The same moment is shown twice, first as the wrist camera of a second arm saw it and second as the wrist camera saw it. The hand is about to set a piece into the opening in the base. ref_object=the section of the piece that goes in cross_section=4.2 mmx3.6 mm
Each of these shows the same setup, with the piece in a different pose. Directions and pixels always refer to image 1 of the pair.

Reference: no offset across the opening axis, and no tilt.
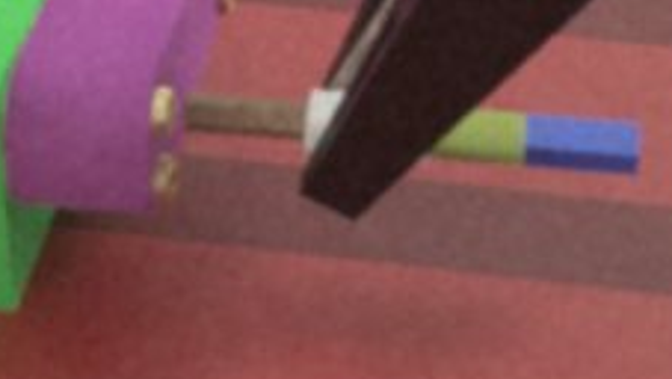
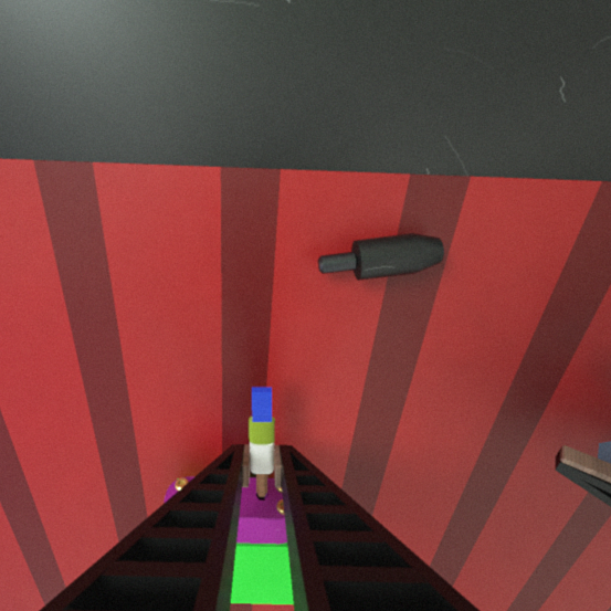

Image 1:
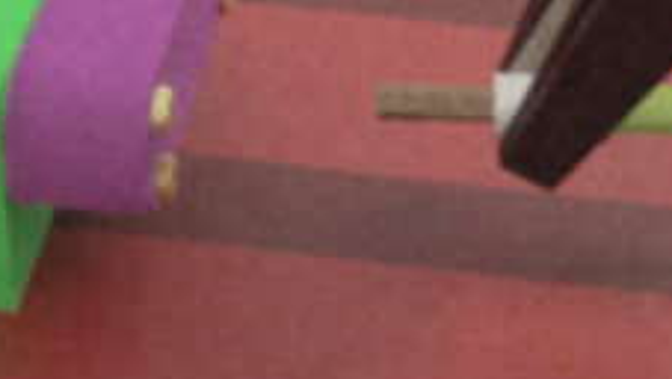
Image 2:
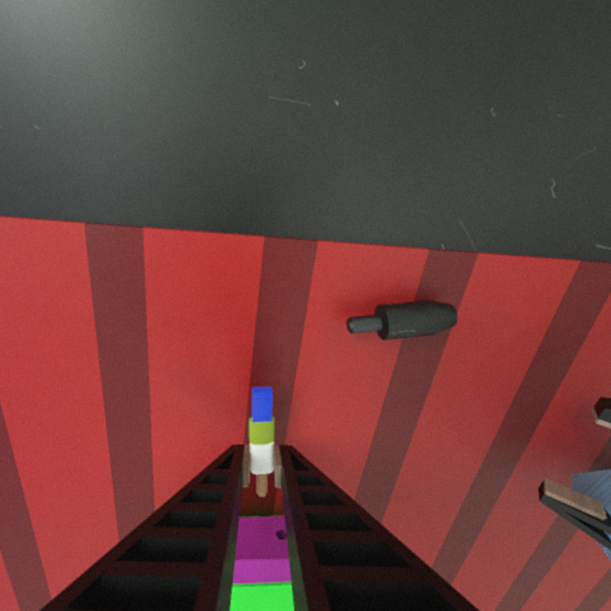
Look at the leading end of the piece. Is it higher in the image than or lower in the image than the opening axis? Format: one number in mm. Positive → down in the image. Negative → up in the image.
-2.8

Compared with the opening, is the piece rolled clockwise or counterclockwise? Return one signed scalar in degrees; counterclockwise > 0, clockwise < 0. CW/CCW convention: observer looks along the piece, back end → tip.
+1

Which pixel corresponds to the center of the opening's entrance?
(172, 110)

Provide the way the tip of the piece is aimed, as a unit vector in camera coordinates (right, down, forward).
[-1.00, -0.03, -0.03]

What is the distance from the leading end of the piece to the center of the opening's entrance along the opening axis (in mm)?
21.1 mm

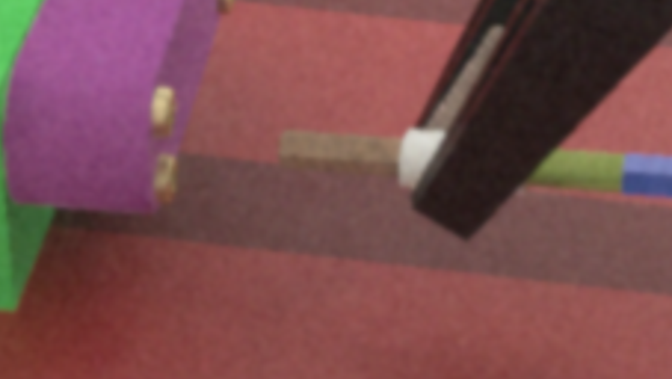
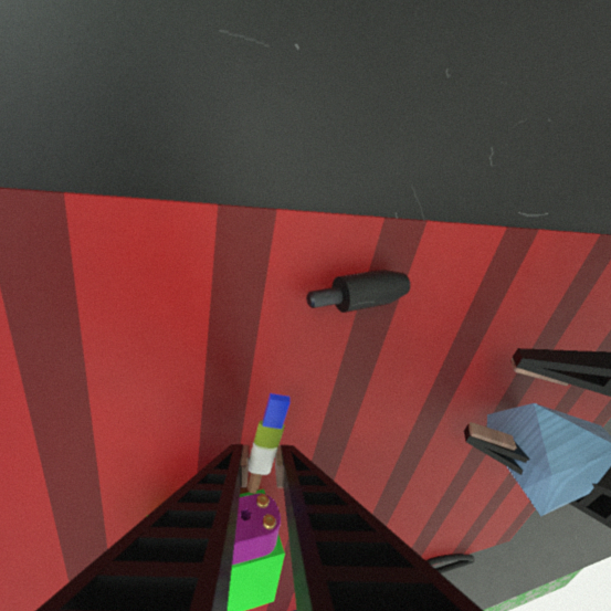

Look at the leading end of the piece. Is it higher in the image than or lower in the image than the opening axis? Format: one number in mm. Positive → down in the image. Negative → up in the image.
+3.2

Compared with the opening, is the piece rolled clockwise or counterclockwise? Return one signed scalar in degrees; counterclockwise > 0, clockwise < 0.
-17

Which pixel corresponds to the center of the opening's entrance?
(172, 110)

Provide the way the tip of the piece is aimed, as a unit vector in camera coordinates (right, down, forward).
[-0.99, -0.07, 0.11]

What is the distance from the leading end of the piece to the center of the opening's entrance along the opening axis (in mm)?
12.2 mm
